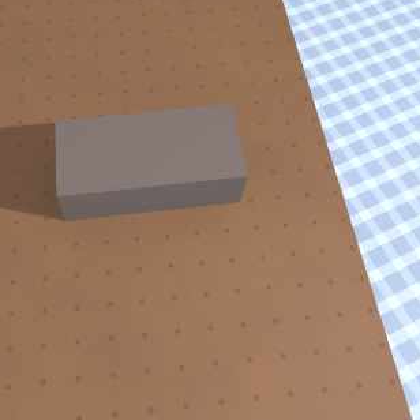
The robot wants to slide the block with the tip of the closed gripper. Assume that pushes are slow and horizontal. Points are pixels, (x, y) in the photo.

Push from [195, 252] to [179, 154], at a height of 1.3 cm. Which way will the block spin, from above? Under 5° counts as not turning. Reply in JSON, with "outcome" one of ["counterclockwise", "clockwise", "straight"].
{"outcome": "counterclockwise"}
